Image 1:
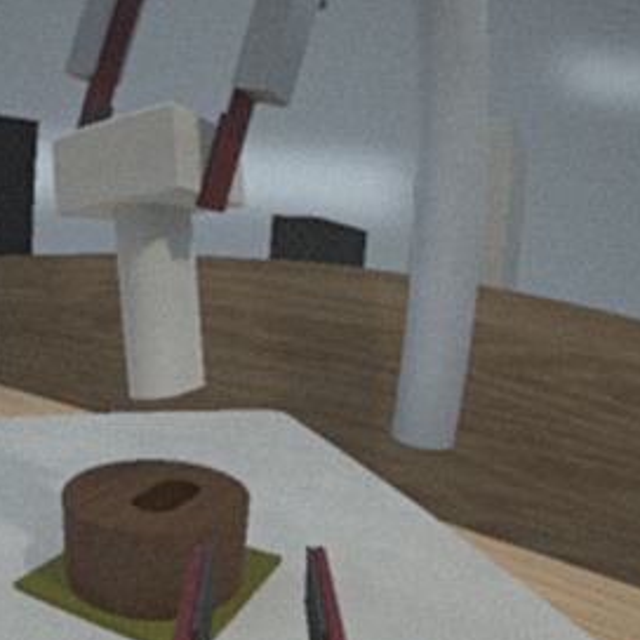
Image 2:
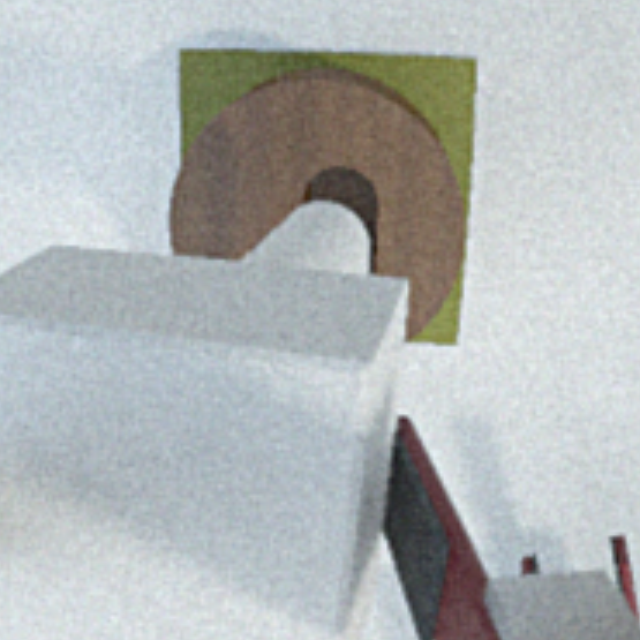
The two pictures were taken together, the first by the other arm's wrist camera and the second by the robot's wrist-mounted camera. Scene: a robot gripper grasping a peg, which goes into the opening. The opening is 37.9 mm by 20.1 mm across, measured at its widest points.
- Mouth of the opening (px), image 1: (167, 495)
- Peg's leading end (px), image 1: (168, 390)
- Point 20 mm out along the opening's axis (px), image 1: (169, 449)
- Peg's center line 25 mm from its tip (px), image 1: (163, 326)
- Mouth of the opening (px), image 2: (339, 236)
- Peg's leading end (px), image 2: (322, 285)
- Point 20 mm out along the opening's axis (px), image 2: (335, 257)
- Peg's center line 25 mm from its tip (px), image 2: (295, 323)
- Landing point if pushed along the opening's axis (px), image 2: (333, 234)
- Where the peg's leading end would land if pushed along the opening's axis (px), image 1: (164, 493)

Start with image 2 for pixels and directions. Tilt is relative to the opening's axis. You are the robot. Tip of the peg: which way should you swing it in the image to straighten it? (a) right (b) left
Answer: b

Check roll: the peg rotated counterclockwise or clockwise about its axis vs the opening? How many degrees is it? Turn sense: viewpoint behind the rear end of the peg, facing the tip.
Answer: 0 degrees
